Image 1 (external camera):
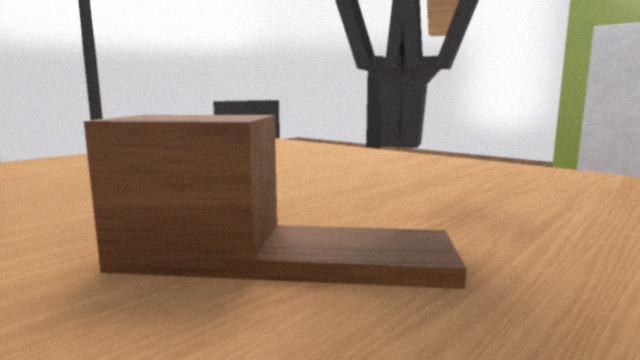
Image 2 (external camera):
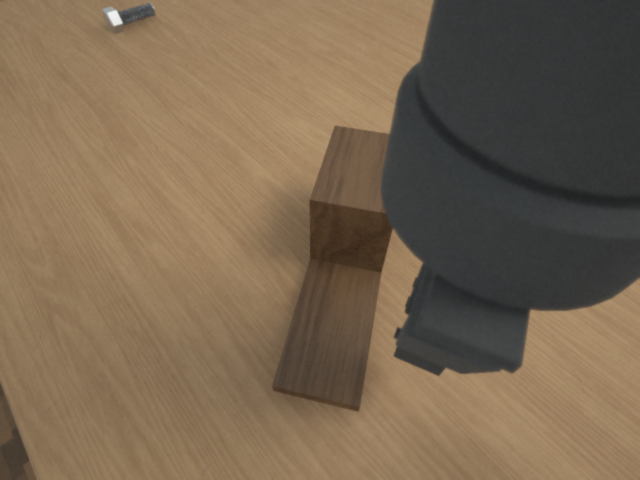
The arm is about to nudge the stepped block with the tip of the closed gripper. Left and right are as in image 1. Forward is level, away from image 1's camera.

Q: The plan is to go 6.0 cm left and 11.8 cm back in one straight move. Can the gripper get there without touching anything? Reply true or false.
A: true
